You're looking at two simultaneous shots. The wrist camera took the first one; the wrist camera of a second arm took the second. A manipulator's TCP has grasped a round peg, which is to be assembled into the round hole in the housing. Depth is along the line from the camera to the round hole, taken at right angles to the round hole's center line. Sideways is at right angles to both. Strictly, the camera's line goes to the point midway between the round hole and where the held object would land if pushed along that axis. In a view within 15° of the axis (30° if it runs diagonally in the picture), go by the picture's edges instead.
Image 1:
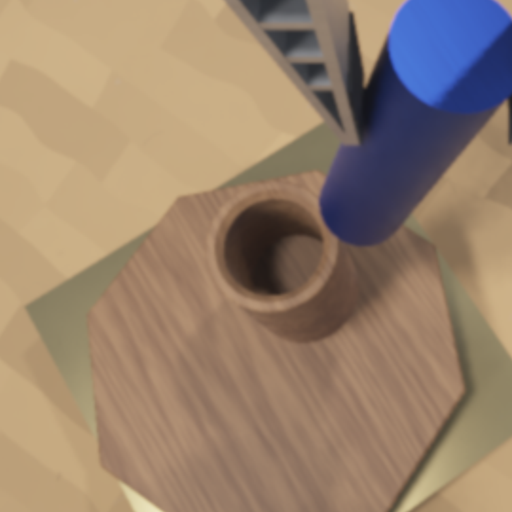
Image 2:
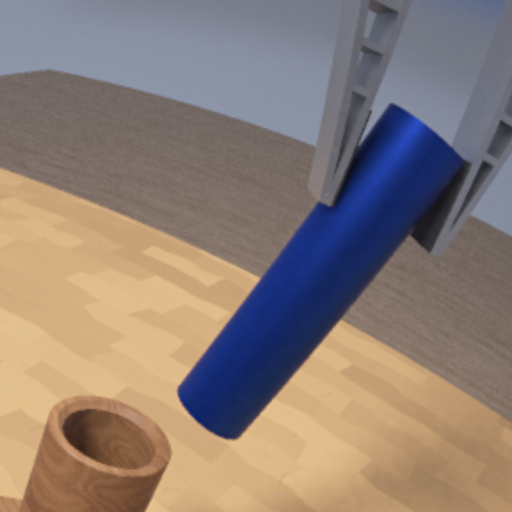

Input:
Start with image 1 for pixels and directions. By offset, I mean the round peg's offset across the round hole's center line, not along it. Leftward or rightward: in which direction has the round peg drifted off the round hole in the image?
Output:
Rightward

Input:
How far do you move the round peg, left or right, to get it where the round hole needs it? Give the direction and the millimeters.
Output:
26.1 mm left

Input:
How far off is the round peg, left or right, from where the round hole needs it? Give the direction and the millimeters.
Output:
26.1 mm right

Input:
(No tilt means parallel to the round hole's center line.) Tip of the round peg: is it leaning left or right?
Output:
Left.

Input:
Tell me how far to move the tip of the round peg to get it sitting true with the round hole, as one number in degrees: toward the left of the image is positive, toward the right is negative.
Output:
-12°

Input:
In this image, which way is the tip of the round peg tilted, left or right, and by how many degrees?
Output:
Left, 12 degrees

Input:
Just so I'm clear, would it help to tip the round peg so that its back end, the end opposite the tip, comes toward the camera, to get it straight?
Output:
No
